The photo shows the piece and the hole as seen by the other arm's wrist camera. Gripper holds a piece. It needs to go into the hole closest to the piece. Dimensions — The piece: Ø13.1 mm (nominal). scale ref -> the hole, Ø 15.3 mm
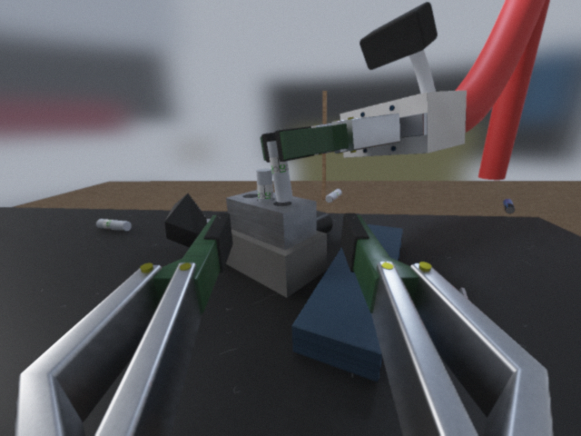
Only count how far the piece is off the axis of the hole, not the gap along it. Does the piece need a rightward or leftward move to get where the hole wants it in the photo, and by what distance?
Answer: Leftward, 1.9 mm
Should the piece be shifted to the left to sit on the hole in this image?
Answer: Yes
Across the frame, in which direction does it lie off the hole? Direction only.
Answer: right
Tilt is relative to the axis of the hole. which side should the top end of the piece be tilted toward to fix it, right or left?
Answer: right
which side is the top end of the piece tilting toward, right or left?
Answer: left
